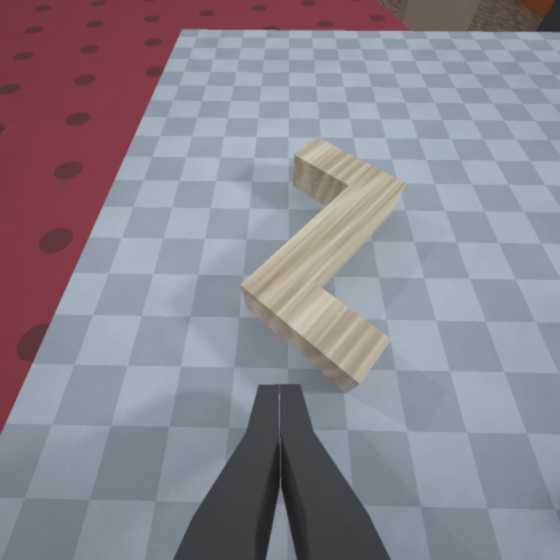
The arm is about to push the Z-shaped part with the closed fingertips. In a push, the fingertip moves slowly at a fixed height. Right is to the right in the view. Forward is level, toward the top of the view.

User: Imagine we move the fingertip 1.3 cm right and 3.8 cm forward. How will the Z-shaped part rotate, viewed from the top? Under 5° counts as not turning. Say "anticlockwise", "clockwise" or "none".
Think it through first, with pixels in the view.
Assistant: The push goes from [279, 407] to [309, 308].
In the view, it goes mostly up.
The center of mass is at [329, 242].
The push's line passes through the center of mass.
Pushing up, through the center of mass, slides it with almost no turn.
Answer: none
